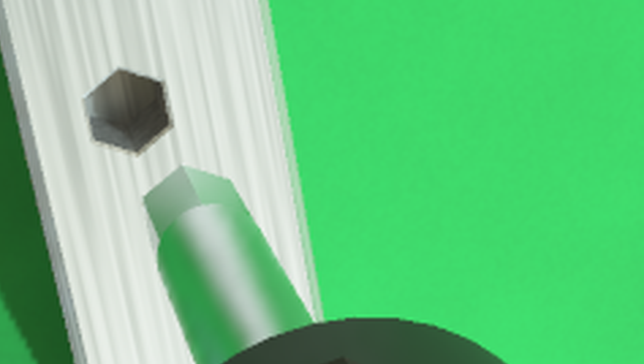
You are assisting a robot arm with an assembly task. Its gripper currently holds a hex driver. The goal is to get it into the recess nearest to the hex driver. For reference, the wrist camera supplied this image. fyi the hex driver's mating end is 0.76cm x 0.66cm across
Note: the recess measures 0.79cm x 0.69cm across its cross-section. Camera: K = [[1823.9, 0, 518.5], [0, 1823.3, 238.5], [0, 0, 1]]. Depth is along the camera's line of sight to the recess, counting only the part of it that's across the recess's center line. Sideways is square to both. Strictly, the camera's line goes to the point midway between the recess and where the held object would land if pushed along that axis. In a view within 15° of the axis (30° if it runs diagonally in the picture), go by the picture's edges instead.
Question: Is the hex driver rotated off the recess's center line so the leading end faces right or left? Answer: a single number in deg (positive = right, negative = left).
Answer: 0
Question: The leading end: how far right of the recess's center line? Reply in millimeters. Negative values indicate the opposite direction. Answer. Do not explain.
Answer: 1.1
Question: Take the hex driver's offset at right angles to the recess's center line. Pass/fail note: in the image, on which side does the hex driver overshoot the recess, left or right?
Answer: Right
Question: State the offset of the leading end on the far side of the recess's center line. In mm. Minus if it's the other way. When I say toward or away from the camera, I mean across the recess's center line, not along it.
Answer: -0.5
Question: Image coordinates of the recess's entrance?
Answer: [128, 111]
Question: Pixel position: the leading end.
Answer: [189, 210]
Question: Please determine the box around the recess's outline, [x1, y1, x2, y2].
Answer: [85, 71, 169, 152]
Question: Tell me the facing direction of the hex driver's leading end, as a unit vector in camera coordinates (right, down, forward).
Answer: [-0.31, -0.33, 0.89]
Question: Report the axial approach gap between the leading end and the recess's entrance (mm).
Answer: 30.8
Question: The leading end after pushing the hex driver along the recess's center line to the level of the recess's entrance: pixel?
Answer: [136, 101]
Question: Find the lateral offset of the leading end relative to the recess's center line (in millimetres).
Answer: 1.2
